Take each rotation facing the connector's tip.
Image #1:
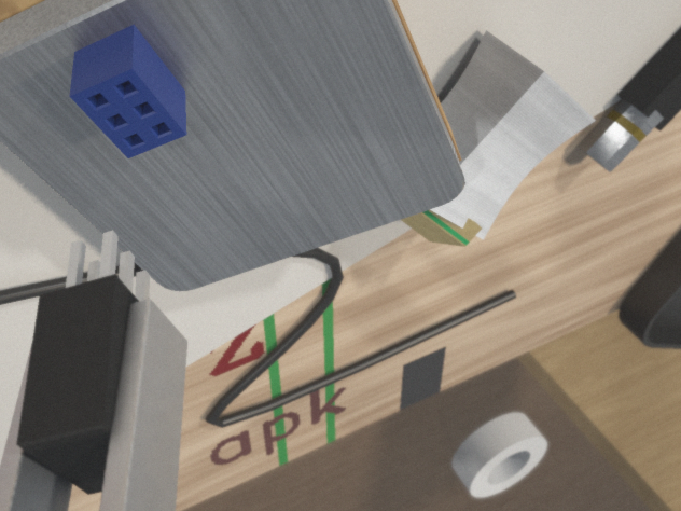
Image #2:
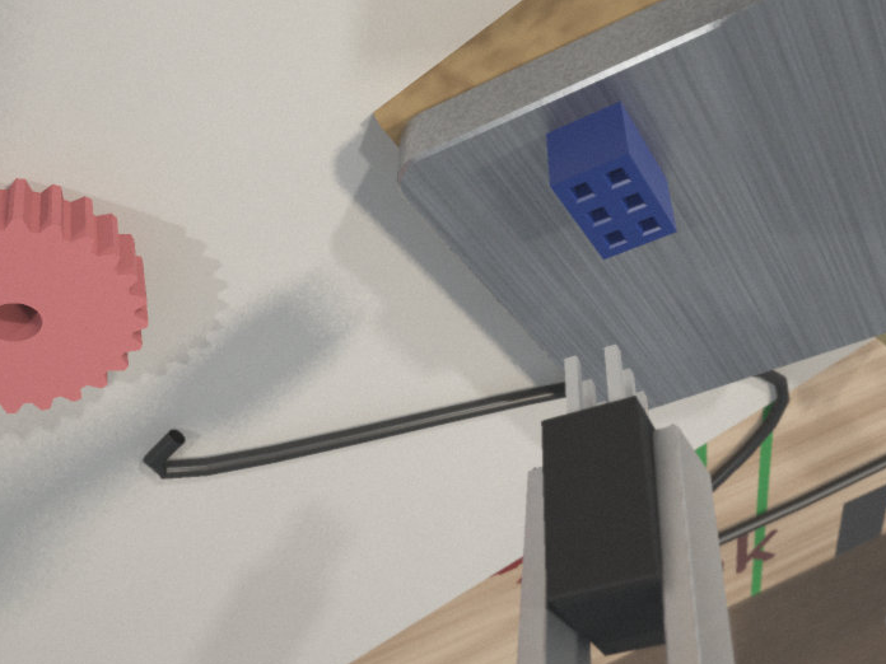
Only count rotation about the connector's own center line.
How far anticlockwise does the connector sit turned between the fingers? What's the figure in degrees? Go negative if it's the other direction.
5
